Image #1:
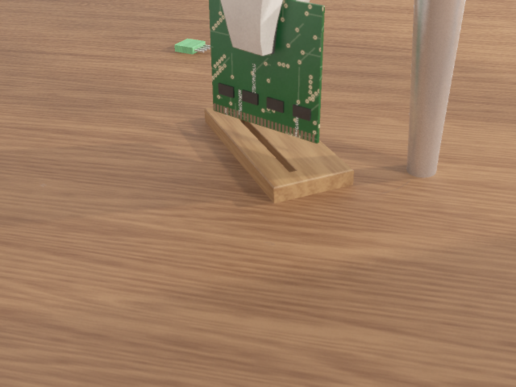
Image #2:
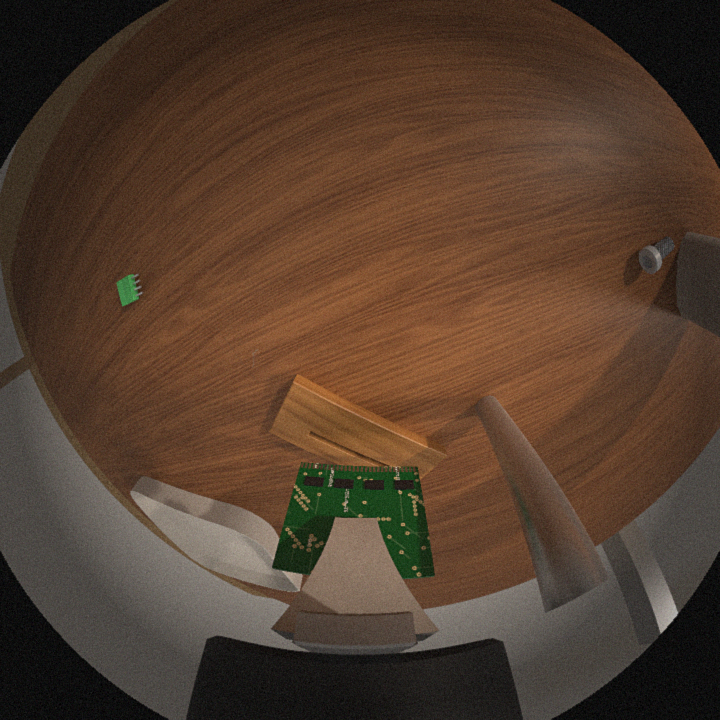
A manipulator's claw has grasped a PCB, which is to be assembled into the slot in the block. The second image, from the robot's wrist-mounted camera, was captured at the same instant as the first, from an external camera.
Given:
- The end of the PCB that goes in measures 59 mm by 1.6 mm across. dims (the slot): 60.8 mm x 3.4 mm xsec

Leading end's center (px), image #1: (263, 126)
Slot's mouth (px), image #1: (265, 142)
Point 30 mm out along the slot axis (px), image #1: (263, 79)
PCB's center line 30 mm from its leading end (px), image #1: (263, 61)
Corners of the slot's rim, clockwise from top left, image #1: (237, 117), (244, 116), (296, 170), (289, 171)
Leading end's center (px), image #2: (359, 466)
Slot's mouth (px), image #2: (362, 457)
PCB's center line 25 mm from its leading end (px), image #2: (356, 507)
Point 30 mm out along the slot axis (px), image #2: (359, 504)
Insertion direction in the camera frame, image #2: [0.05, -0.42, 0.91]
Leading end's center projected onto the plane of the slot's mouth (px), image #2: (359, 456)
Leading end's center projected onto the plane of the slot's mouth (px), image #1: (263, 140)
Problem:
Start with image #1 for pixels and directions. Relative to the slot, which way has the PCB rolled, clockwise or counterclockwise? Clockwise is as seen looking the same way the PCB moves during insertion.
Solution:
Counterclockwise
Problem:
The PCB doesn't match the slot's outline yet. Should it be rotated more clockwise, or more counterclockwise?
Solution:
It should be rotated more clockwise.
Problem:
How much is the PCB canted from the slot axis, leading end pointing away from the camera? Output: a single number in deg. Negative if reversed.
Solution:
0
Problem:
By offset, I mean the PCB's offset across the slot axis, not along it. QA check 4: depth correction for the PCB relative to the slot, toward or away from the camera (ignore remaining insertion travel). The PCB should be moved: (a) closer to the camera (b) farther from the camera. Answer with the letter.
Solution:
a
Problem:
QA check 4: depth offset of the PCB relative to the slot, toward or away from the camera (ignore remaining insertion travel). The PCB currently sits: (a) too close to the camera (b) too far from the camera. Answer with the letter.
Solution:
b
